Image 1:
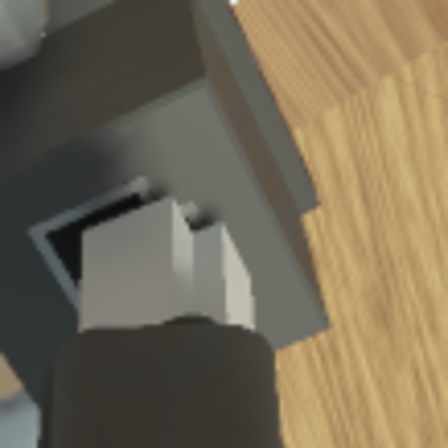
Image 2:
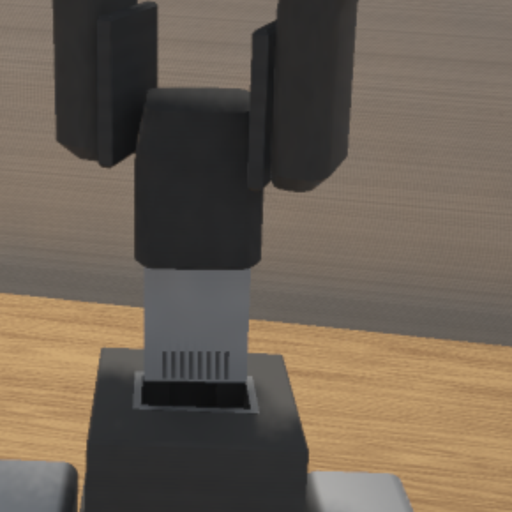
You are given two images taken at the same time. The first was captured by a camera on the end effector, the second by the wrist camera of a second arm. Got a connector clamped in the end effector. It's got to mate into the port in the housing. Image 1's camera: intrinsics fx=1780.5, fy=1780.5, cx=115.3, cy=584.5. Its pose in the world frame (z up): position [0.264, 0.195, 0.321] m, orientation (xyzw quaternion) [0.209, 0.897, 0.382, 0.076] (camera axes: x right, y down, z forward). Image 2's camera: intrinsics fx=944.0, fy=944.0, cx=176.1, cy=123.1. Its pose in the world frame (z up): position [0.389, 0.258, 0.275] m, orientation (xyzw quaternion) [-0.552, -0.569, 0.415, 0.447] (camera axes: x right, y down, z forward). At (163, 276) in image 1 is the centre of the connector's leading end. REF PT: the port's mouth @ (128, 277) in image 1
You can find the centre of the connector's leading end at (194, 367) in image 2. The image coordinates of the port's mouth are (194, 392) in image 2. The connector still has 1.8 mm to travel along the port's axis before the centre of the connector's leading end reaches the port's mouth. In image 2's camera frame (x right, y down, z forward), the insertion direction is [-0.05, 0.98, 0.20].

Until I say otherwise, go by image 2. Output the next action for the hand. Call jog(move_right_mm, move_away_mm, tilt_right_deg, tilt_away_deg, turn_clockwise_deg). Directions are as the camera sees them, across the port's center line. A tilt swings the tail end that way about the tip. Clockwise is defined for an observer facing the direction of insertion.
jog(0.2, -2.6, 2, 5, 0)
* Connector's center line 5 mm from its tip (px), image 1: (163, 319)
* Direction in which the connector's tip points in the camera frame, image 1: [0.01, -0.70, 0.72]
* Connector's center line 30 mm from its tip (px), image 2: (199, 118)
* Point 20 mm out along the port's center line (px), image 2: (204, 223)
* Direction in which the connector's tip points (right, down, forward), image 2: [-0.01, 0.96, 0.28]
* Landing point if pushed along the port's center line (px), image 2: (193, 381)
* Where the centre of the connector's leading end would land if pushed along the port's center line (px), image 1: (160, 262)
